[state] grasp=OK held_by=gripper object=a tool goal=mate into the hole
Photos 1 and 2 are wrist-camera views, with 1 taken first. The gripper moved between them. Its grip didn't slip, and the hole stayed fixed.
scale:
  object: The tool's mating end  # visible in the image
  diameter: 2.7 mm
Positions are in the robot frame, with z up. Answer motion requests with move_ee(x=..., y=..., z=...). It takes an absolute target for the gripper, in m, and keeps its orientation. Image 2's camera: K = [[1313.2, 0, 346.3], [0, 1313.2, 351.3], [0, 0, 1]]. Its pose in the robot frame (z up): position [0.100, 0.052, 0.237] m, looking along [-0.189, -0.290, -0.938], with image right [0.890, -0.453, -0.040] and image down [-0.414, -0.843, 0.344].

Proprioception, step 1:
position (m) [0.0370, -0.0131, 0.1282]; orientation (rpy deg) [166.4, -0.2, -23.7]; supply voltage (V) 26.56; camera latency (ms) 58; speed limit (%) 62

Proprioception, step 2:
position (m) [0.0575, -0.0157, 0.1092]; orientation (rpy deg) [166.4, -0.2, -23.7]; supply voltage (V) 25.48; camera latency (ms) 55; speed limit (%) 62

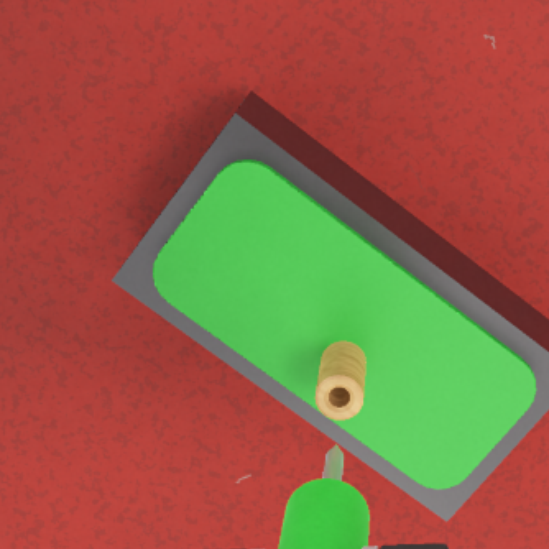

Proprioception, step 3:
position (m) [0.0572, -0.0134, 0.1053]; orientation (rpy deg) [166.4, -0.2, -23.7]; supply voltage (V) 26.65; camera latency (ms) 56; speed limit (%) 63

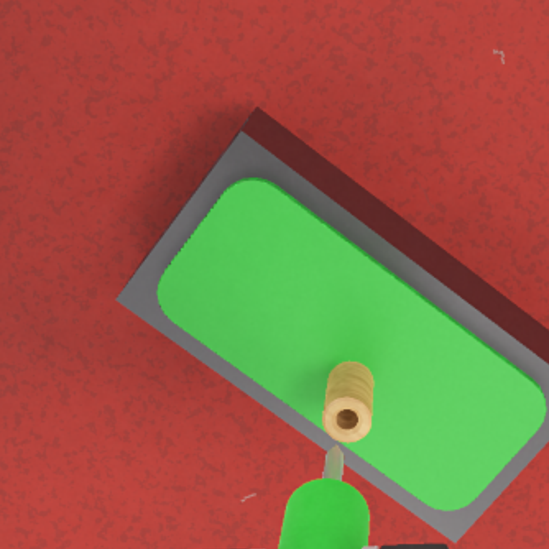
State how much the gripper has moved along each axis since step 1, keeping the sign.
[0.0202, -0.0003, -0.0229]
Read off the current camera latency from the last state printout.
56 ms
